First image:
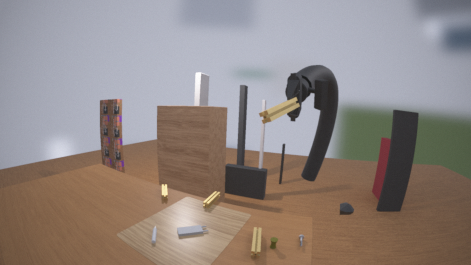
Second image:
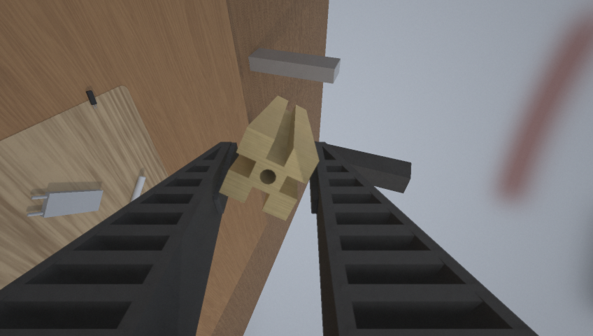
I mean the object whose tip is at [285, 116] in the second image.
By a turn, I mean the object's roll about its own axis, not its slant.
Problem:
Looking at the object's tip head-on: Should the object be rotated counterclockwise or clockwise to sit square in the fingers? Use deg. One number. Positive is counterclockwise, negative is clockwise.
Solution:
-26

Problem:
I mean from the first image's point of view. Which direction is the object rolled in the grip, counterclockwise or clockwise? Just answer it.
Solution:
Counterclockwise

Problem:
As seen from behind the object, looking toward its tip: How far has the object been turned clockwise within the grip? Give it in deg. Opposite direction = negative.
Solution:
+26
